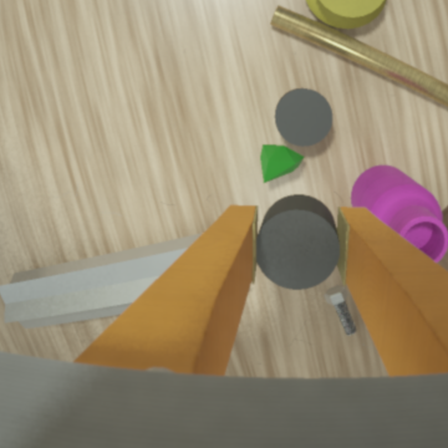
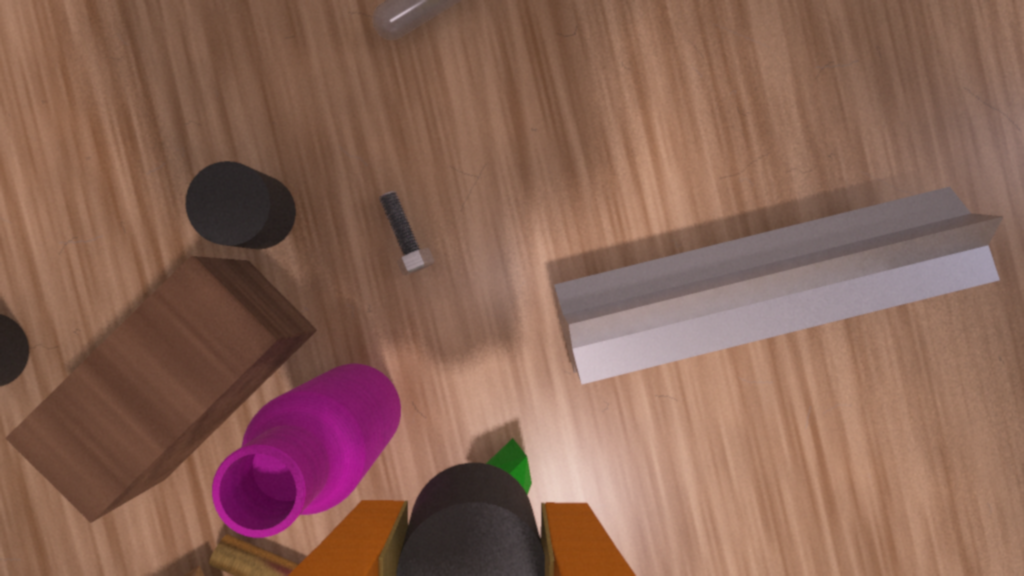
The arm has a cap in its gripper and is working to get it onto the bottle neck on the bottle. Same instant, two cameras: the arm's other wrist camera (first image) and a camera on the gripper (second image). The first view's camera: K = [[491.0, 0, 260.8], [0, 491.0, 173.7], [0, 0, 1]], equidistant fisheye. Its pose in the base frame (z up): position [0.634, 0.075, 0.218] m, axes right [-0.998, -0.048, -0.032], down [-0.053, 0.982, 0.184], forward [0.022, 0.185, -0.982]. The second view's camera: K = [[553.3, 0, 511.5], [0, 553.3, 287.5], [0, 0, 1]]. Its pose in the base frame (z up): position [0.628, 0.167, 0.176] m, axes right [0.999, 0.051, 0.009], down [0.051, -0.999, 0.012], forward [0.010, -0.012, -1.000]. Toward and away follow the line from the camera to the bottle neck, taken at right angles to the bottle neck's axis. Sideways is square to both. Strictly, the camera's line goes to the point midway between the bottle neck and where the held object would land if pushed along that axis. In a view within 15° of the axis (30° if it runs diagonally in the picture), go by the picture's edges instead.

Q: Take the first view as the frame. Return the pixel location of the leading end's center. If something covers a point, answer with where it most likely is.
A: (298,230)
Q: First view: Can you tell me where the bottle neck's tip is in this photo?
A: (423,243)
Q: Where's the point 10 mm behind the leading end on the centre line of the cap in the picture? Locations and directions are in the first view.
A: (297,240)
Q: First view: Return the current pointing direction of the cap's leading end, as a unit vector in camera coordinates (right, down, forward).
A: [0.09, -0.18, 0.98]
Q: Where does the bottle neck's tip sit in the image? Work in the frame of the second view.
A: (257,491)
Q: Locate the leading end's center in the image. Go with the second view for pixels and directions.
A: (472,523)
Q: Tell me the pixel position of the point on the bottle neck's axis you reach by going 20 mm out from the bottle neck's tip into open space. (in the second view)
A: (200,540)
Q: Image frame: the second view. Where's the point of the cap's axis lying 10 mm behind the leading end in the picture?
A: (472,548)
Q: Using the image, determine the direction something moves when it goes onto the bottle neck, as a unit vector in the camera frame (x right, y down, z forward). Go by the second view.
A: [-0.01, -0.01, 1.00]
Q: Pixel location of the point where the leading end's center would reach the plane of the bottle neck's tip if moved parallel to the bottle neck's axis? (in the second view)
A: (473,518)
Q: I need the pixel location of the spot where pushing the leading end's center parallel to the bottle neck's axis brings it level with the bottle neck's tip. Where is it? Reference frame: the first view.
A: (298,228)
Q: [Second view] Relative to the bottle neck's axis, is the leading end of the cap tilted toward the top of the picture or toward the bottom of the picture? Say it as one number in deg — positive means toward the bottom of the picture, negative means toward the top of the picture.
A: 0
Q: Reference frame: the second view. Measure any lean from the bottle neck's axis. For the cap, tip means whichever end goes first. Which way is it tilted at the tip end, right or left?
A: left
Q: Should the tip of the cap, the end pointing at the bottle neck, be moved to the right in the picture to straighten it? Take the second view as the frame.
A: Yes
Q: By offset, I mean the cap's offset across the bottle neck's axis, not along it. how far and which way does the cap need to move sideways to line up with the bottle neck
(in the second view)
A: 41.8 mm left
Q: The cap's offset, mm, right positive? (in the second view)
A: 41.8 mm
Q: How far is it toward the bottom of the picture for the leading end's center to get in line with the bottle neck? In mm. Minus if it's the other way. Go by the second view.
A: -5.4
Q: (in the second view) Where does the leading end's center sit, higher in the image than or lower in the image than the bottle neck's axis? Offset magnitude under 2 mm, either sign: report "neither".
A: Lower
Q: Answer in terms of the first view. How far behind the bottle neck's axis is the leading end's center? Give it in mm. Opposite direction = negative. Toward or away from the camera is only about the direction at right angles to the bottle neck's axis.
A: -25.6
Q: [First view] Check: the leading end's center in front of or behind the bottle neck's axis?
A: In front
